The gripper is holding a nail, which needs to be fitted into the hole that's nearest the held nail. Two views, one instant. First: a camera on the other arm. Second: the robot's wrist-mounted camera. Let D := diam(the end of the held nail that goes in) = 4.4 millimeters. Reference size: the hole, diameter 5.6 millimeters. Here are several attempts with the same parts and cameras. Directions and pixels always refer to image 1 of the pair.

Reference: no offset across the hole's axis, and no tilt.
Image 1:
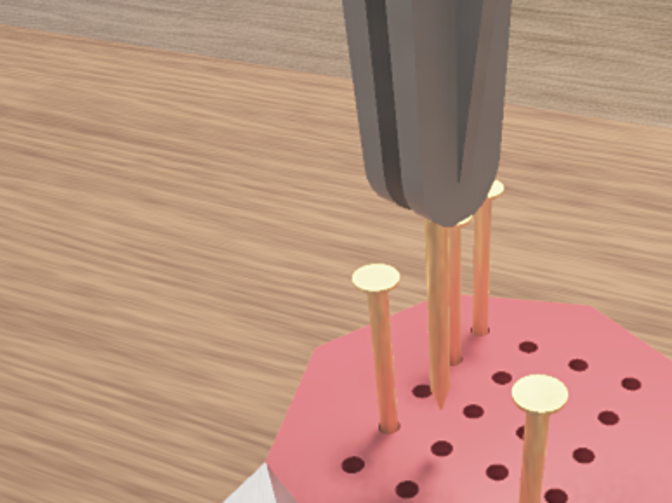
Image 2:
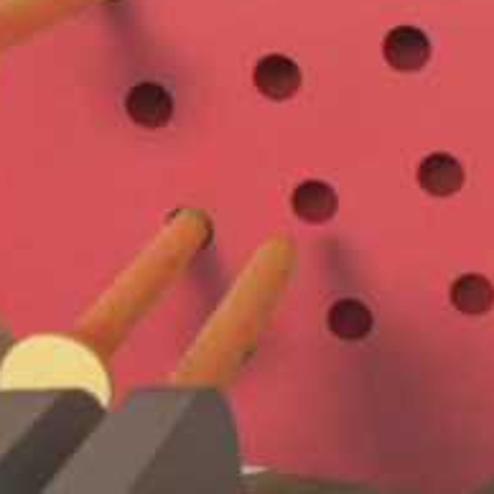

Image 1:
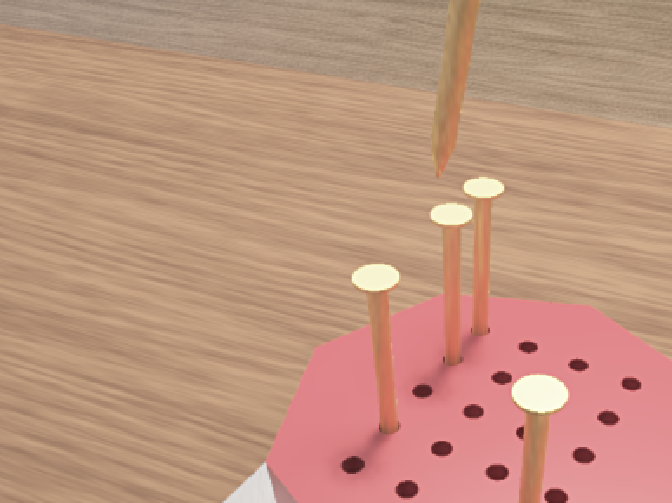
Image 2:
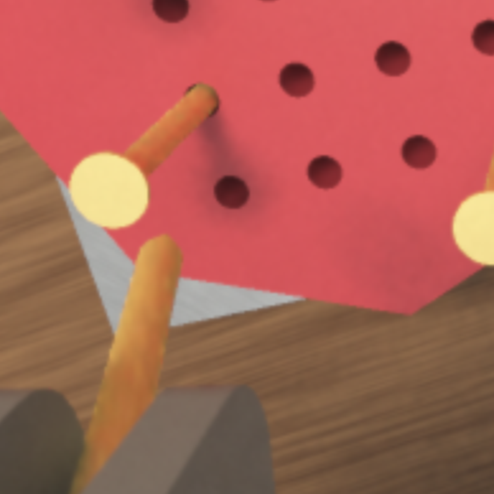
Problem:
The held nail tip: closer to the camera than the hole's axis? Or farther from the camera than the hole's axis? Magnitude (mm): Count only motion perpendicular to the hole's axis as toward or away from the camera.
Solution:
farther, 0.1 mm
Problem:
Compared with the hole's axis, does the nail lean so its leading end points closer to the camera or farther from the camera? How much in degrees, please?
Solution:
farther, 8°
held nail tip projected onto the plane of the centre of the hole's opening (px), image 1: [443, 448]

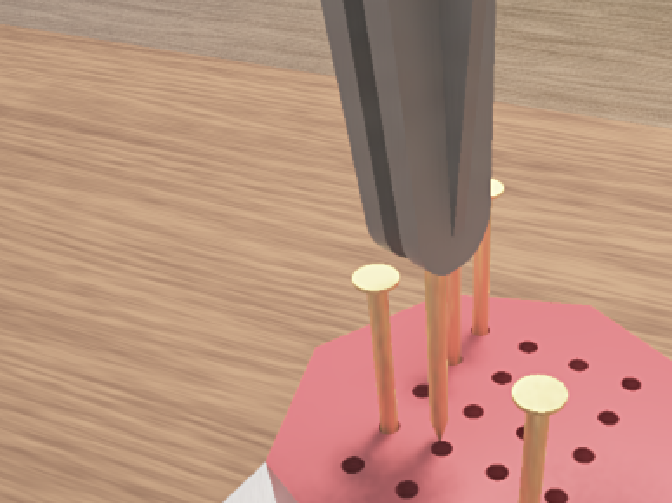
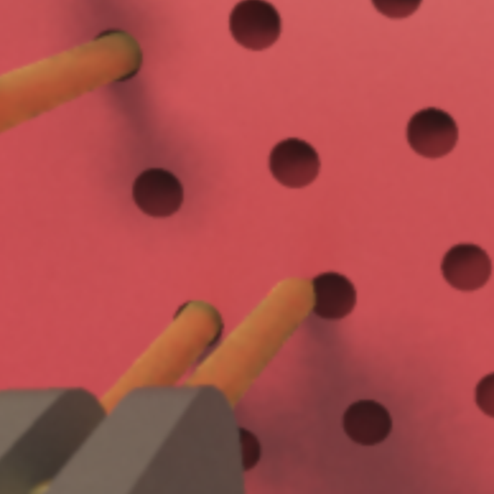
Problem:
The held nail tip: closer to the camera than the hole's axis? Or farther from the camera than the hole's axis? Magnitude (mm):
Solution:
farther, 2.9 mm
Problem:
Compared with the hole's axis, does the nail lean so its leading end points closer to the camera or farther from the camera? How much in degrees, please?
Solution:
closer, 2°
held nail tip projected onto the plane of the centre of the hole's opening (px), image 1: [439, 440]

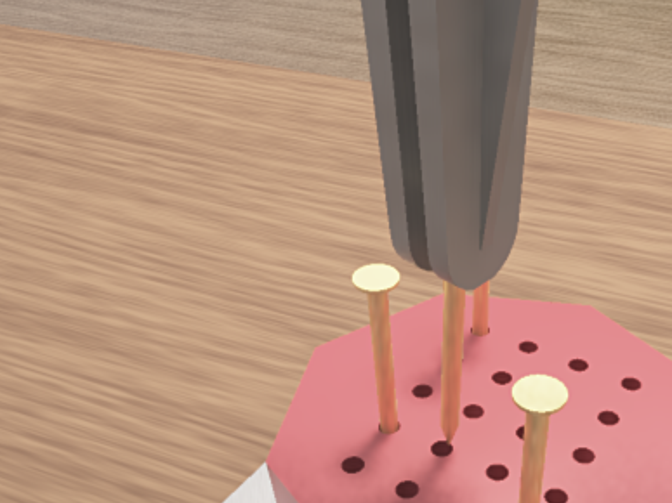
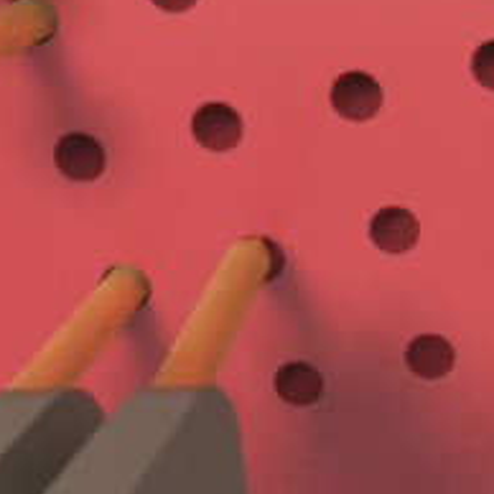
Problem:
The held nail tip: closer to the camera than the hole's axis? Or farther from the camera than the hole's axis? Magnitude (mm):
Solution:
farther, 1.5 mm
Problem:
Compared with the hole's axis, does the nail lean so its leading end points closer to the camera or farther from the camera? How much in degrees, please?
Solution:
farther, 2°
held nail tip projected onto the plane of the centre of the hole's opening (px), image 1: [448, 444]

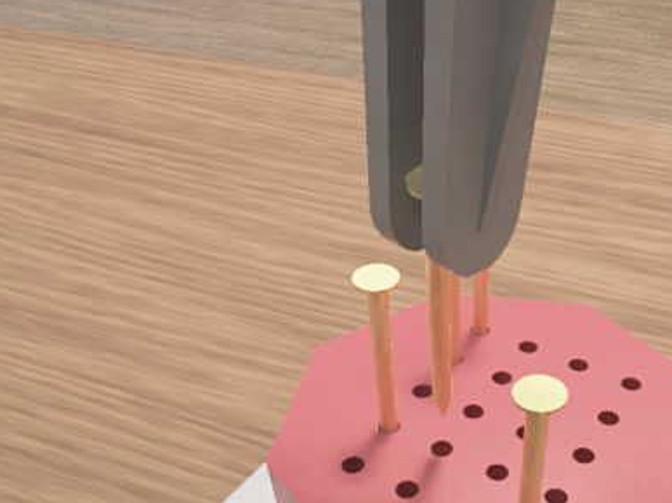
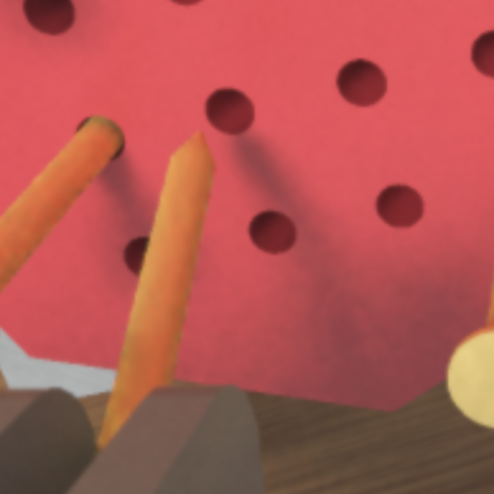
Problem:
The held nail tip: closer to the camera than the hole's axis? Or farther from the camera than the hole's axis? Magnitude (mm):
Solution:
farther, 1.3 mm
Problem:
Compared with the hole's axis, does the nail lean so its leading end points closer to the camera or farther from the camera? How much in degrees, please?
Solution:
farther, 11°
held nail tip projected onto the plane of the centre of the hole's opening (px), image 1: [443, 444]
